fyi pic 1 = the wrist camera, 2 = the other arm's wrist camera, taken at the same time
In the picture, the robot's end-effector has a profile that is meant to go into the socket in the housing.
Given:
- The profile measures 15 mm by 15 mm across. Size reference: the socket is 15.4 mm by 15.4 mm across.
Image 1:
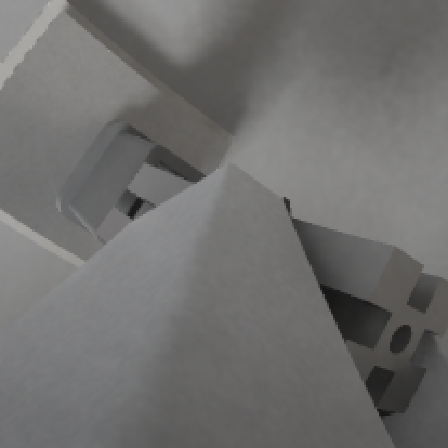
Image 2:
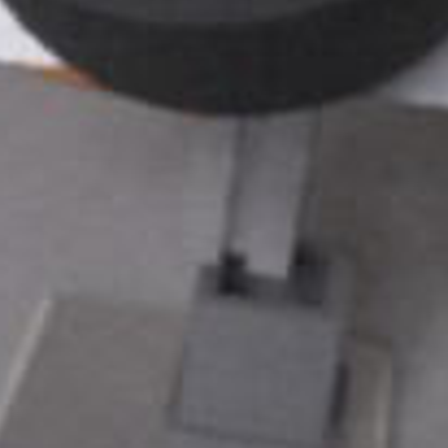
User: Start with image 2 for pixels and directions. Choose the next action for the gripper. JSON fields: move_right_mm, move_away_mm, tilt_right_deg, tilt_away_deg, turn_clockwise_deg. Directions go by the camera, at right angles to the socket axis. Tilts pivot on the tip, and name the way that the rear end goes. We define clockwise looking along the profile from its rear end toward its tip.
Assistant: {"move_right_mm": 5.7, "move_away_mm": 1.7, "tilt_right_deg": -2, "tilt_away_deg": -1, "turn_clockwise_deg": -3}
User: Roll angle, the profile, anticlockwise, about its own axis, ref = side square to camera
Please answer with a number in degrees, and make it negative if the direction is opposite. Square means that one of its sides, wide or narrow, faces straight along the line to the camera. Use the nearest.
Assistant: -5
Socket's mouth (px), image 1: (171, 218)
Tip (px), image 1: (152, 219)
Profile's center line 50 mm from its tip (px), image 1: (373, 329)
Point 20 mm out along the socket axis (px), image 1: (225, 250)
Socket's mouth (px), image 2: (277, 271)
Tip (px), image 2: (241, 242)
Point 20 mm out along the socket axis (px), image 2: (295, 146)
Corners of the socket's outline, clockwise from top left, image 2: (230, 236), (334, 252), (326, 308), (217, 291)
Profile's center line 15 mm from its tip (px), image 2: (256, 146)
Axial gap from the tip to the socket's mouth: 5 mm
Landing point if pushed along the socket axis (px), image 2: (237, 272)
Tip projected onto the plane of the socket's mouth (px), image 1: (142, 212)
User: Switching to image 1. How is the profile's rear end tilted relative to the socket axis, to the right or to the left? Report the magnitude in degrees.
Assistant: Right, 2 degrees
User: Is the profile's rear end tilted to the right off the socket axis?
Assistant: Yes
